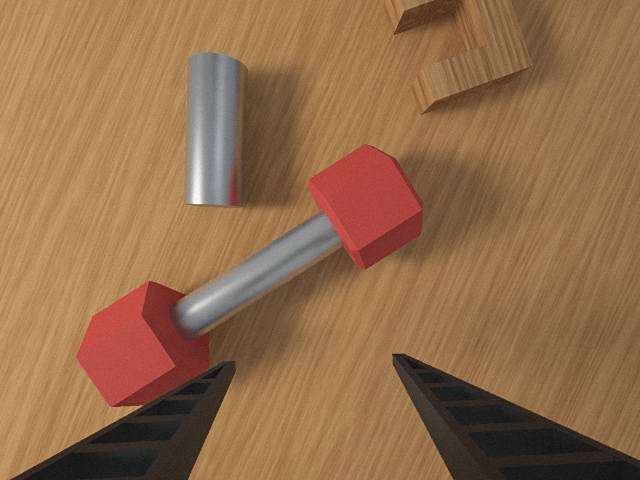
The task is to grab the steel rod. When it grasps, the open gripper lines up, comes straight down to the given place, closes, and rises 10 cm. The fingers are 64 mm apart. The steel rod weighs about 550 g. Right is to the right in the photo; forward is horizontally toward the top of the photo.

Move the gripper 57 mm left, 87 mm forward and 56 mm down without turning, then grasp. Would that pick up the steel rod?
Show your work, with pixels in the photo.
Open fingertips: (151, 171) and (267, 168)
Their height above the table: 27 mm
Way in: clear.
The fingers overlap it by 7 mm from their tips.
They meet a corner or a slope.
That's too steep for friction to hold.
Answer: No

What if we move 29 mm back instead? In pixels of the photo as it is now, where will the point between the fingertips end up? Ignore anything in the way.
(314, 431)

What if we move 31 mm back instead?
(314, 436)

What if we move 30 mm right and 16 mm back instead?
(386, 400)
